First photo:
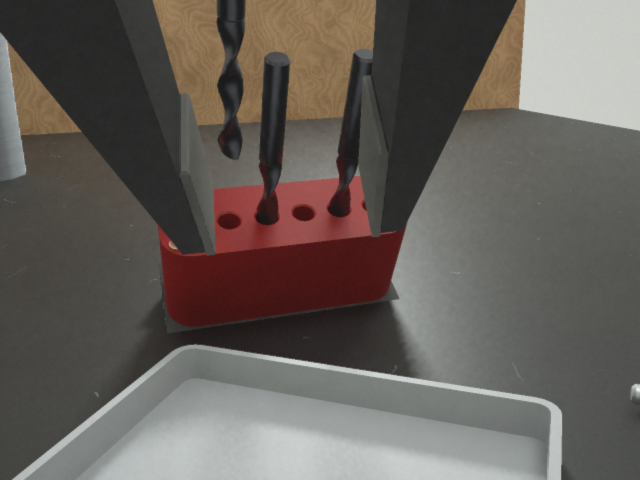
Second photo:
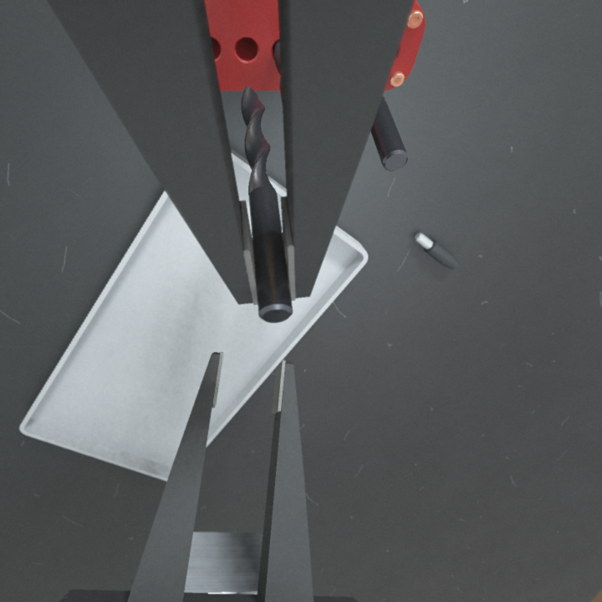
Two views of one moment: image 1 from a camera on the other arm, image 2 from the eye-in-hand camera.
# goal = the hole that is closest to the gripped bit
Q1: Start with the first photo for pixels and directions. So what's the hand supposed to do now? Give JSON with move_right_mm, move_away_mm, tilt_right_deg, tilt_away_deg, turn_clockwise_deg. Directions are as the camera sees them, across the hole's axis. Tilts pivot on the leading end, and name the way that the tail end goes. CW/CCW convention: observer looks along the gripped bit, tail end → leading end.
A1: {"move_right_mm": 0.0, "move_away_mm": 0.0, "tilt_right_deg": 0, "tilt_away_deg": 0, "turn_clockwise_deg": 0}
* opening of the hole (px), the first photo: (229, 220)
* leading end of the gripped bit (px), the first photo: (229, 154)
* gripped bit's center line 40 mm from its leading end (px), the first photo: (230, 38)
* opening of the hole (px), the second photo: (246, 50)
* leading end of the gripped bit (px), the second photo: (251, 96)
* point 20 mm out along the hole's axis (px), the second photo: (250, 80)
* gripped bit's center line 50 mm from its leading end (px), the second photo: (264, 205)
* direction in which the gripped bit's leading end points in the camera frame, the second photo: [-0.12, -0.84, 0.53]
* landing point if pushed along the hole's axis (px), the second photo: (246, 50)
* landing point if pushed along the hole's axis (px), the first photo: (229, 220)
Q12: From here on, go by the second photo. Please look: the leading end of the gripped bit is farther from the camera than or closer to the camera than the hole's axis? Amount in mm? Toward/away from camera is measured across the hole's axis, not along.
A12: 0 mm
